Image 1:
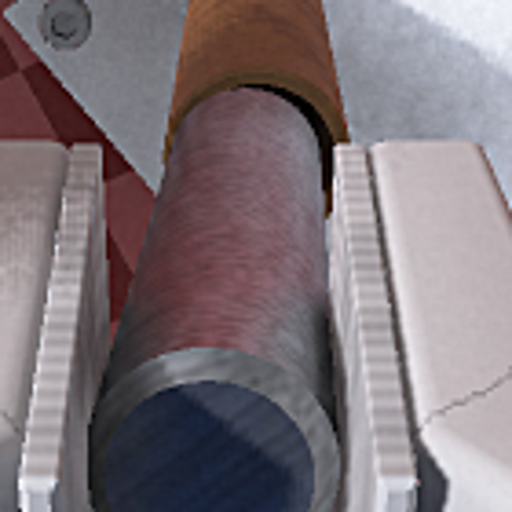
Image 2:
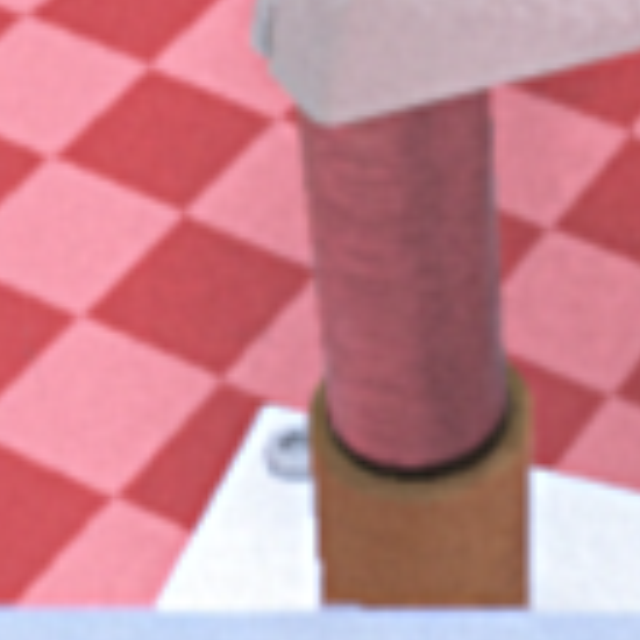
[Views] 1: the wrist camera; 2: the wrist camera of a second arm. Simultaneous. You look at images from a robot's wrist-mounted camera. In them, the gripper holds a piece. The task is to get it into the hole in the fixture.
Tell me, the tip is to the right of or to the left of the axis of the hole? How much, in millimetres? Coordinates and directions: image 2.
0 mm
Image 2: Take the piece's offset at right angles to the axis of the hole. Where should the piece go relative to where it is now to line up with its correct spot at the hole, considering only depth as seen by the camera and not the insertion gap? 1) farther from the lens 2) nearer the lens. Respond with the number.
1
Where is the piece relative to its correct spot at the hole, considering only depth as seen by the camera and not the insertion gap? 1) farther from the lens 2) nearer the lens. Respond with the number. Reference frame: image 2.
2
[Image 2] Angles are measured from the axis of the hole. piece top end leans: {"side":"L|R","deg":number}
{"side":"L","deg":1.8}
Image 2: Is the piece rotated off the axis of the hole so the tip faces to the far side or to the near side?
Far side
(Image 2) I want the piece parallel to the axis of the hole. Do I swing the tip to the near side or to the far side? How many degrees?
2.7° to the near side
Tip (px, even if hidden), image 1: [245, 159]
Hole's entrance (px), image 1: [257, 161]
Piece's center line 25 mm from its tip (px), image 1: [235, 252]
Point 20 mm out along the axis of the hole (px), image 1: [258, 244]
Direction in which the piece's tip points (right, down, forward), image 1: [0.04, -0.37, 0.93]
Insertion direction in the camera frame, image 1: [0.02, -0.41, 0.91]
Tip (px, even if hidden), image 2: [418, 404]
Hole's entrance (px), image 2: [420, 411]
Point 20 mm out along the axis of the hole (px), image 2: [413, 196]
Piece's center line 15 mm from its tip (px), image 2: [405, 252]
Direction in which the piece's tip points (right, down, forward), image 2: [-0.02, 0.78, 0.63]
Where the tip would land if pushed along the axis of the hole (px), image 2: [418, 424]
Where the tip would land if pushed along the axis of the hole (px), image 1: [245, 152]
